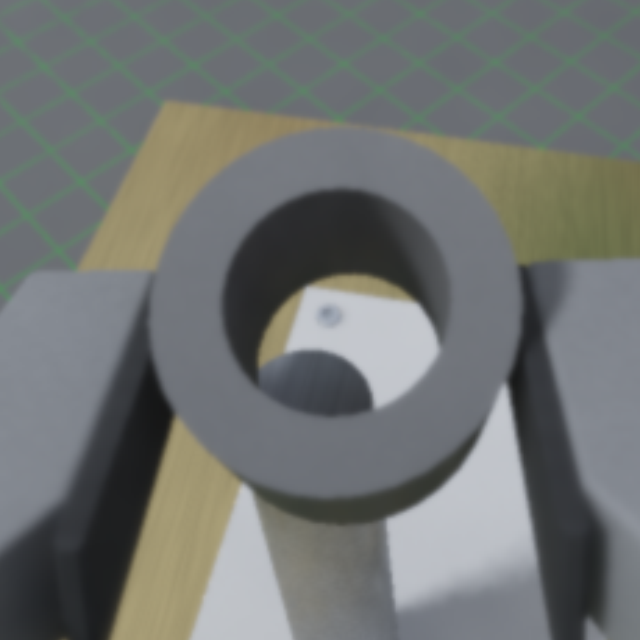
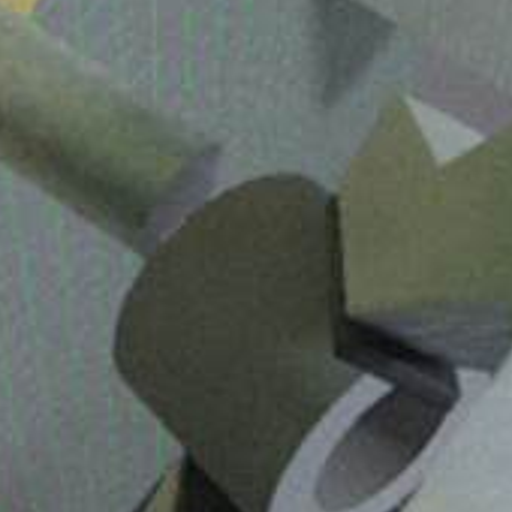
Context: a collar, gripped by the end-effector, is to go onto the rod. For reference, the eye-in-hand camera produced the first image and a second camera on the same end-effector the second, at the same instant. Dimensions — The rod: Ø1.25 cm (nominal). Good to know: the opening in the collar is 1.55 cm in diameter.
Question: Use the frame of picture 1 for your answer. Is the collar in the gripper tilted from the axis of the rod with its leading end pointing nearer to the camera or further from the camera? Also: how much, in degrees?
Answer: Further, 20 degrees

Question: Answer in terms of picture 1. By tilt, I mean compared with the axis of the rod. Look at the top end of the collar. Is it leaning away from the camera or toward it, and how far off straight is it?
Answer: Toward the camera, 20 degrees
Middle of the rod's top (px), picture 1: (304,411)
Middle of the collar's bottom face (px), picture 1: (349,364)
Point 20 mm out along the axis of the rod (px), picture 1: (278,278)
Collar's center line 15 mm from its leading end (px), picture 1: (341,320)
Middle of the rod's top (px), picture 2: (182,201)
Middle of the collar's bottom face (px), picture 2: (225,286)
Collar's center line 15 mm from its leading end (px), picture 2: (333,392)
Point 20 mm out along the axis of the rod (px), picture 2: (366,322)
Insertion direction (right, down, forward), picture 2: [-0.82, -0.54, 0.20]
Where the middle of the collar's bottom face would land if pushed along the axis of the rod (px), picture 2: (162,243)
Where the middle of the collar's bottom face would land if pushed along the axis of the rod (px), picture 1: (354,407)
